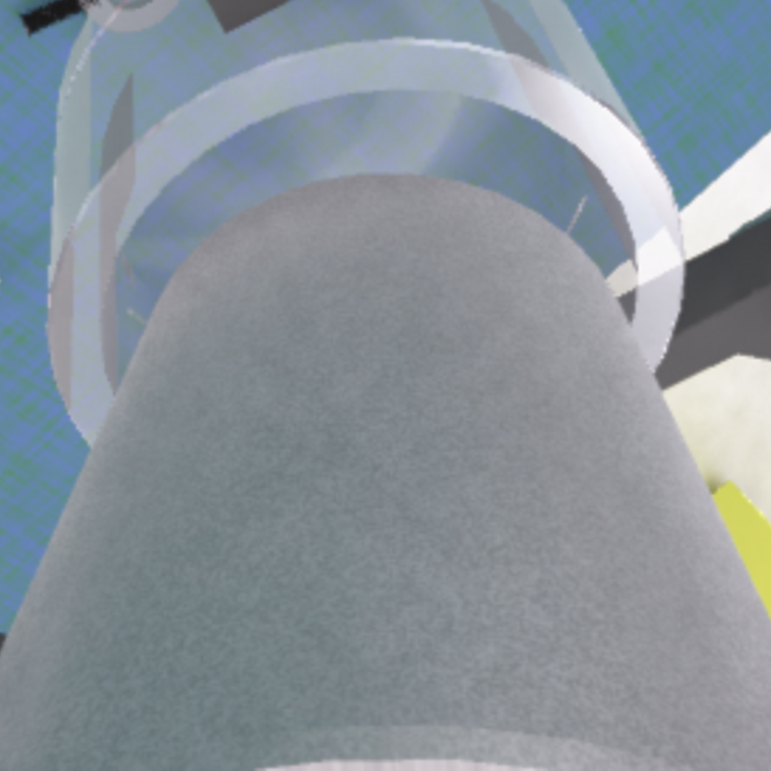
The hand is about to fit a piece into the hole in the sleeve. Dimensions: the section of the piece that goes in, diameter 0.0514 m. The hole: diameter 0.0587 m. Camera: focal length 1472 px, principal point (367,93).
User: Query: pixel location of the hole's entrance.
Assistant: (375,322)
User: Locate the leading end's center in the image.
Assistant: (387,383)
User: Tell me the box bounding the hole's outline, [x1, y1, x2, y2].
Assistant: [101, 89, 635, 515]
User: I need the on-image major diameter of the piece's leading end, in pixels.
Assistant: 487
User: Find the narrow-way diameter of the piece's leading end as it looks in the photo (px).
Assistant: 388
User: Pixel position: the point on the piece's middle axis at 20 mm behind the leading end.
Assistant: (389,519)
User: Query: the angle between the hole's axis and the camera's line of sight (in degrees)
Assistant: 41
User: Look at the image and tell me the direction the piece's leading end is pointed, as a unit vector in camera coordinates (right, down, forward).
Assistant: [0.00, -0.46, 0.89]
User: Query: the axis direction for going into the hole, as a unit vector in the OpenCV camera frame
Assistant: [-0.15, -0.51, 0.85]
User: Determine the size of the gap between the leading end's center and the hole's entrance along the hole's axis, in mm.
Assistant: 6.7
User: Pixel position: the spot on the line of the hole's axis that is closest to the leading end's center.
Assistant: (385,364)
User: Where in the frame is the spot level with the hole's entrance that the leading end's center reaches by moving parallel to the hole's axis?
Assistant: (377,341)
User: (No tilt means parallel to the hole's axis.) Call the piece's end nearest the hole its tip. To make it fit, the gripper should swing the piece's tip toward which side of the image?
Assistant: Left
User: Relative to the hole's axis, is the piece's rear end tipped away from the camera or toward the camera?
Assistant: toward
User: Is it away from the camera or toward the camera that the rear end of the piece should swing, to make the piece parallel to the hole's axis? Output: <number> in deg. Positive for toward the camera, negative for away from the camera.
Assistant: -5
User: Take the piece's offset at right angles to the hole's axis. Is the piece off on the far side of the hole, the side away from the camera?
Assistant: Yes
